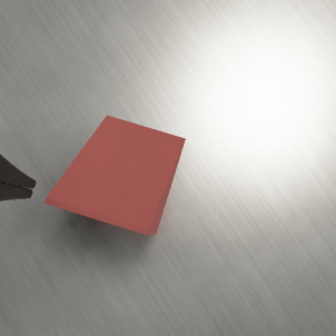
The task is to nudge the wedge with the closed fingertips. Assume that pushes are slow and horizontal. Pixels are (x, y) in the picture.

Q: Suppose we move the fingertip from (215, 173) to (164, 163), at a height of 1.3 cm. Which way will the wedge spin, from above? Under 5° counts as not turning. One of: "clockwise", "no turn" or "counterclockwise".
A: counterclockwise
